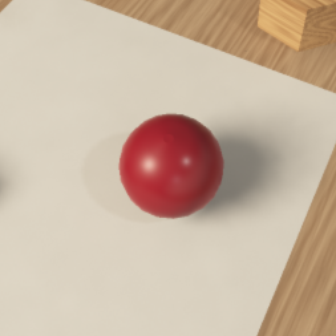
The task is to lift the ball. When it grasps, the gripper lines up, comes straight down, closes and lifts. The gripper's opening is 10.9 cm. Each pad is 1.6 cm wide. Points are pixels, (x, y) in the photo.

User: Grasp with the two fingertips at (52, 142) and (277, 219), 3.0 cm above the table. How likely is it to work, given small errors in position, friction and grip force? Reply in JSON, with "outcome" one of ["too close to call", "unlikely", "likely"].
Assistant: {"outcome": "too close to call"}
